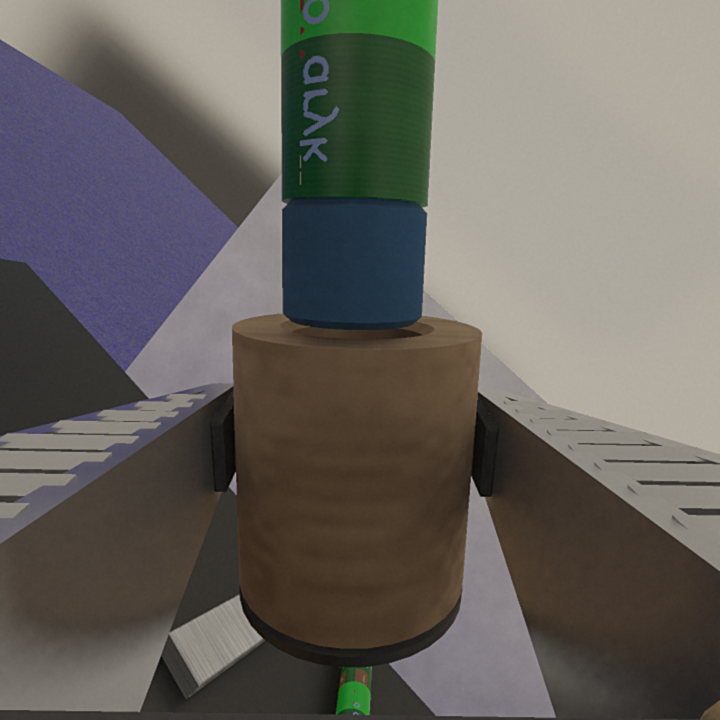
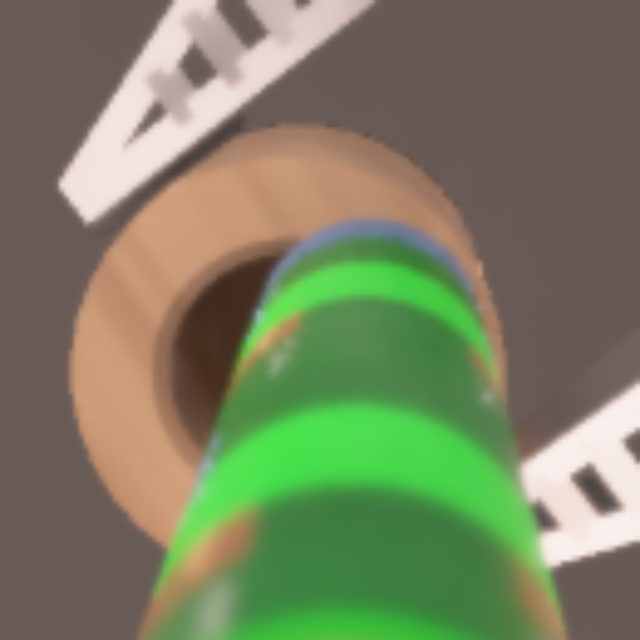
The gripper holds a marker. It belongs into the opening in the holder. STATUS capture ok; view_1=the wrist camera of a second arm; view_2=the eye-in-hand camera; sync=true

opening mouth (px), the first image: (357, 325)
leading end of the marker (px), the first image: (352, 320)
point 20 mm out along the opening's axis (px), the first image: (360, 184)
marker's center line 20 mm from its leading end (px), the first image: (356, 160)
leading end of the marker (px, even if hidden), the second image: (369, 328)
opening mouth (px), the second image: (288, 376)
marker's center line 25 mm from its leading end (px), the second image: (367, 379)
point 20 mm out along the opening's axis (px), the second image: (278, 419)
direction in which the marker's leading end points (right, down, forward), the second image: [0.01, -0.25, 0.97]
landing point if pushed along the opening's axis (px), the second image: (369, 324)
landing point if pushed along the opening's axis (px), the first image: (352, 334)

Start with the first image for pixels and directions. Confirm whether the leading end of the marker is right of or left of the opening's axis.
left

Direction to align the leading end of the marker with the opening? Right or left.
right

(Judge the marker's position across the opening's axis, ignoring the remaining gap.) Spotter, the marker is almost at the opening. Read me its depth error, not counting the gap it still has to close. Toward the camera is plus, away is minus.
+8.0 mm

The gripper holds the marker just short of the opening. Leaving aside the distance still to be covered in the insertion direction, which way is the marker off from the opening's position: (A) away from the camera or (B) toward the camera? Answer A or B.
B

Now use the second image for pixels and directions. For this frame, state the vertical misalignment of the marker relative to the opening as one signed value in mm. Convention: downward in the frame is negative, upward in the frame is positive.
+4.3 mm

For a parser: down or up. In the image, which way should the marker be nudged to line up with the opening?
down

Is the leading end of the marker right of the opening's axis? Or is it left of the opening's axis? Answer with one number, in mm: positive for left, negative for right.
-6.8

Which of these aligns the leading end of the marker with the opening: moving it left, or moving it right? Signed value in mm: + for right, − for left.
-6.8
